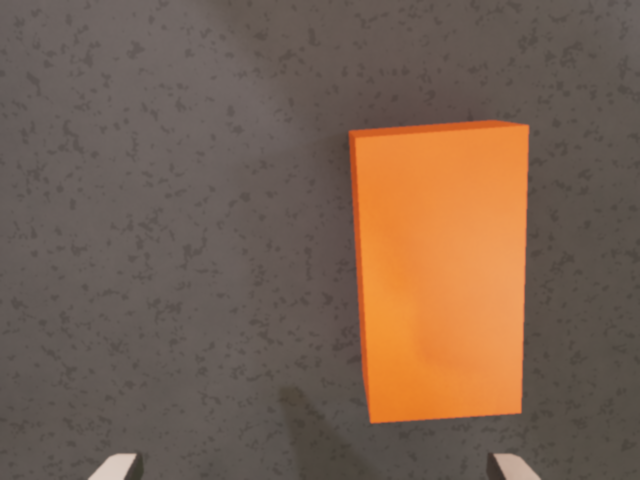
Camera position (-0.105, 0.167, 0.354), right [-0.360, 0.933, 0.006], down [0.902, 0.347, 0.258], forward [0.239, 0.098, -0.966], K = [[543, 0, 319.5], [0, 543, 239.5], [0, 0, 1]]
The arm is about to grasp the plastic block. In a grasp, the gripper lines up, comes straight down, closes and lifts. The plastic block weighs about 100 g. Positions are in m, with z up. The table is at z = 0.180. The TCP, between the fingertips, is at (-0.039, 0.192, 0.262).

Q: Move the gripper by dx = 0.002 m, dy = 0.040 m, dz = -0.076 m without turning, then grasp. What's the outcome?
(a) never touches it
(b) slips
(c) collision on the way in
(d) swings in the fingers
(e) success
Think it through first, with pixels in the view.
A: Open fingertips: (323, 356) and (522, 356)
Their height above the table: 0.006 m
Way in: clear.
The fingers overlap it by 0.023 m from their tips.
Width at the pads: 0.045 m
Once gripped, the pads press on it head-on.
Weight: about 100 g
Center of mass: (433, 269), 0.034 m horizontally from the middle of where it's gripped
The pads can hold that.
Answer: e

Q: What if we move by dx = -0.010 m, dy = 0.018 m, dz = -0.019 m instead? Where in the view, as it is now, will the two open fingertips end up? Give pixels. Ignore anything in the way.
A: (255, 398) and (549, 398)

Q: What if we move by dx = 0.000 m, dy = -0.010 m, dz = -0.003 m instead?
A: (98, 436) and (435, 437)
